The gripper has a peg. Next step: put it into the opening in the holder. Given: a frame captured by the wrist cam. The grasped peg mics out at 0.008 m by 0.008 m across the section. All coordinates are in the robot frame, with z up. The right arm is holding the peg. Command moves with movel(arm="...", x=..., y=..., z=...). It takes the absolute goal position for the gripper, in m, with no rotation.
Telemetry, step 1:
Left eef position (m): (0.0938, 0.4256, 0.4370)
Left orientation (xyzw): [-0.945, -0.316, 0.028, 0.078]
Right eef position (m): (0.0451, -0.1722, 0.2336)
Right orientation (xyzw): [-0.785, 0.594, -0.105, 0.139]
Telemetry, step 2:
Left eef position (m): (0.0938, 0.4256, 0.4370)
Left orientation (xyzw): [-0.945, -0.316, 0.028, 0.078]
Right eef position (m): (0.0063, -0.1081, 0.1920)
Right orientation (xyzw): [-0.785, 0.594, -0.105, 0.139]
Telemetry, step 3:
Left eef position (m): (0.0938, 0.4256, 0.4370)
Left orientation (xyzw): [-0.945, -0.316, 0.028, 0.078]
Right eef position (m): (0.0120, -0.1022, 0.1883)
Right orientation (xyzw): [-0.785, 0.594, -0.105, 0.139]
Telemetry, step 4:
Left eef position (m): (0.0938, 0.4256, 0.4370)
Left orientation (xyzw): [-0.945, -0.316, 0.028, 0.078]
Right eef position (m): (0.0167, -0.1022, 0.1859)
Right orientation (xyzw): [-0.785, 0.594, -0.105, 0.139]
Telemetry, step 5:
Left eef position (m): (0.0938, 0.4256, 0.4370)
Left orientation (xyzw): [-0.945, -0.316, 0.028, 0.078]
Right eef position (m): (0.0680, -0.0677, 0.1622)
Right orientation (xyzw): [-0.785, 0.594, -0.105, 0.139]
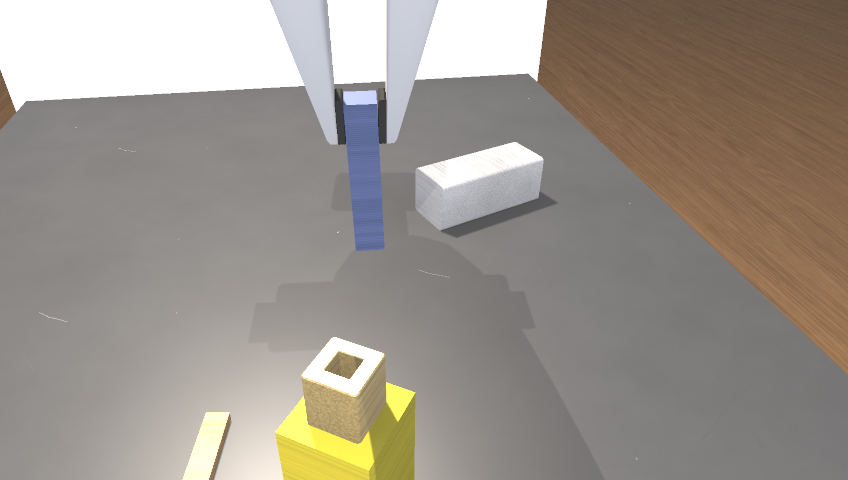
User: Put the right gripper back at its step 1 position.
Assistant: movel(arm="right", x=0.0451, y=-0.1722, z=0.2336)
